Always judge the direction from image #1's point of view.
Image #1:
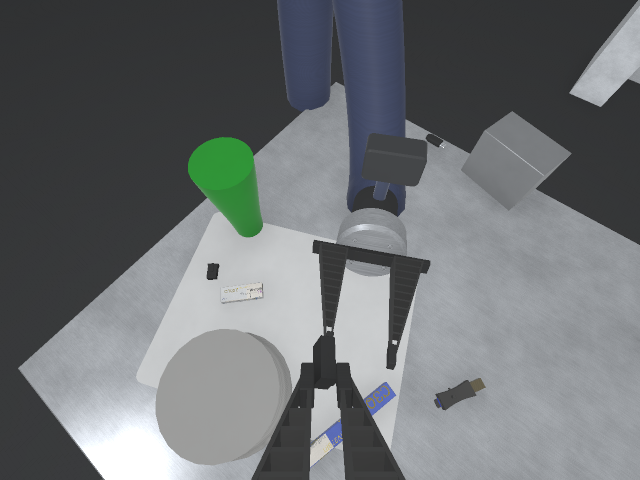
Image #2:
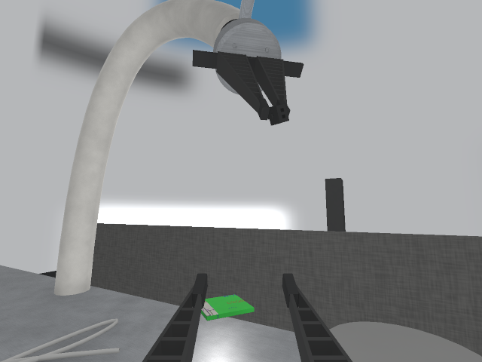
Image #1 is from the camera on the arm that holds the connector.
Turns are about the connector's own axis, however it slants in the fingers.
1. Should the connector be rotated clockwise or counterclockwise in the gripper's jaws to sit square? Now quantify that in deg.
counterclockwise, 18°
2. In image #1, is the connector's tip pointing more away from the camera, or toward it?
away
